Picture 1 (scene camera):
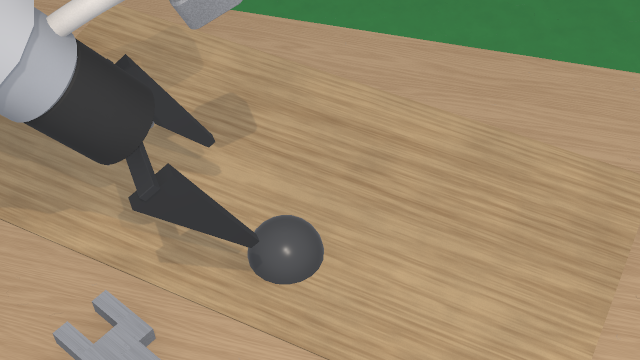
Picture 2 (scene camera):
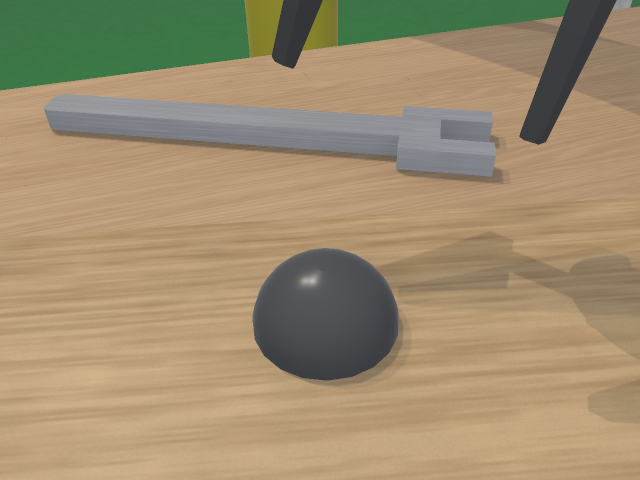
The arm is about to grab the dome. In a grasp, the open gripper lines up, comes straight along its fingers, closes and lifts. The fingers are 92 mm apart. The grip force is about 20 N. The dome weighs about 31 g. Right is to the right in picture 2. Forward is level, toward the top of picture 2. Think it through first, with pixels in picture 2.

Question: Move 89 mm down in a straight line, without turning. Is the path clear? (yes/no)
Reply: Path of the gripper's tip: (392, 98) to (380, 286)
Height above the table: 84 mm to -5 mm
After 83 mm, a finger hits the table at (481, 322).
Answer: no
